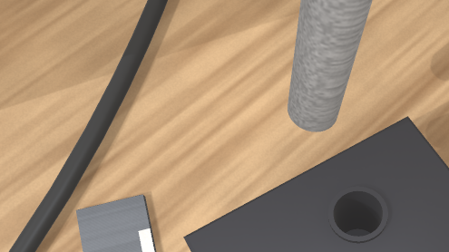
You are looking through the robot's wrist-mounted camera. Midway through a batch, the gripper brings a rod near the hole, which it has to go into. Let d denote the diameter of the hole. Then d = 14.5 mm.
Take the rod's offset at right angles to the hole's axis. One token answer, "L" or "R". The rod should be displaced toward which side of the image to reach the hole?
R

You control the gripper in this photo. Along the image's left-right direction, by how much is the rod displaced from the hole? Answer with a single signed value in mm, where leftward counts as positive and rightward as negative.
+10.7 mm

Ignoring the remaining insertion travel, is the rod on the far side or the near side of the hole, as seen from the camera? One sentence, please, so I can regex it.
It is on the far side.

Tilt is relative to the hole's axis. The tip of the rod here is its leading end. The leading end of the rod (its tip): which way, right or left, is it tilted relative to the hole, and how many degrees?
Left, 12.9°

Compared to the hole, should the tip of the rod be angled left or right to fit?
Right.
